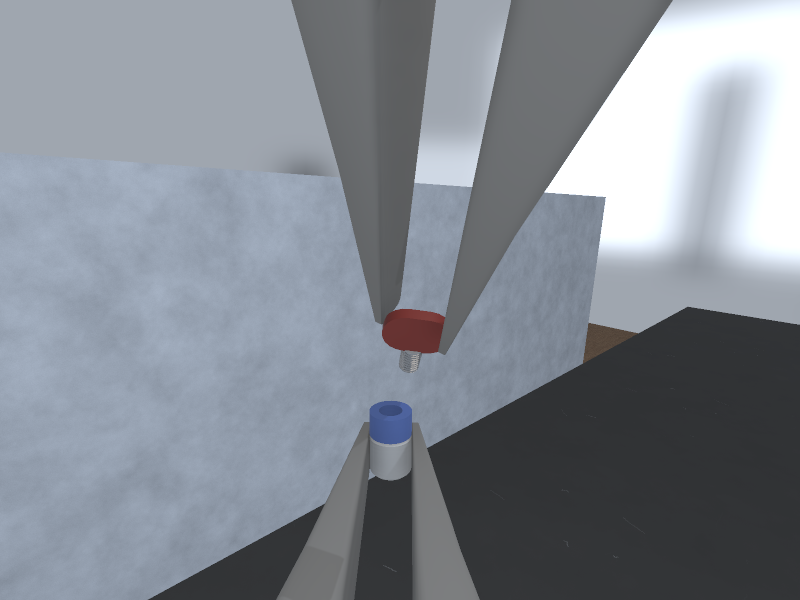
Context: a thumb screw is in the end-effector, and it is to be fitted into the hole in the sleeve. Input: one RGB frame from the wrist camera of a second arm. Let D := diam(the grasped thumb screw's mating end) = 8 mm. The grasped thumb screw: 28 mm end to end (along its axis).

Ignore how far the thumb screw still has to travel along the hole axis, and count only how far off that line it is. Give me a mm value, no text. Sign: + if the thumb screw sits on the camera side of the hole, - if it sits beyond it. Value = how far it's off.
-14.5
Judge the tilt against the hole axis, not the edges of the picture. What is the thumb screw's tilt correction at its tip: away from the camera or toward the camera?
The tip needs 30° toward the camera.
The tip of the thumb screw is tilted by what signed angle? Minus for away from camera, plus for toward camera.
-30°
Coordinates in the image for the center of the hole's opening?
(390, 410)
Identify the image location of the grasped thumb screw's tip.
(408, 365)
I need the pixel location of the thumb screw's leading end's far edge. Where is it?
(409, 357)
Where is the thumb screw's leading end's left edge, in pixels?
(398, 364)
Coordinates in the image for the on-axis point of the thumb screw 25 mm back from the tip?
(419, 320)
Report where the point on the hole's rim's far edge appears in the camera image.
(390, 404)
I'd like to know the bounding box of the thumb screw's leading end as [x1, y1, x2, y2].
[398, 357, 418, 373]
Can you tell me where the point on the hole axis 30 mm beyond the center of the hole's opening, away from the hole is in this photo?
(390, 330)
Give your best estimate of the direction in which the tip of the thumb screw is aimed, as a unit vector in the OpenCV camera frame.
[-0.13, 0.71, 0.69]
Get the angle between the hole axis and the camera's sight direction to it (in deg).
63 degrees
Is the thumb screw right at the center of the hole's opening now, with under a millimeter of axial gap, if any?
no
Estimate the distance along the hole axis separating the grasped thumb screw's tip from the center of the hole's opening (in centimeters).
1.15 cm
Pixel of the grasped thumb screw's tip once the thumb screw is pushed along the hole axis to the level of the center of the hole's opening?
(408, 392)
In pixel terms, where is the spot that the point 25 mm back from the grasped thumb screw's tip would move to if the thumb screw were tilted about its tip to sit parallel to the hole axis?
(409, 302)
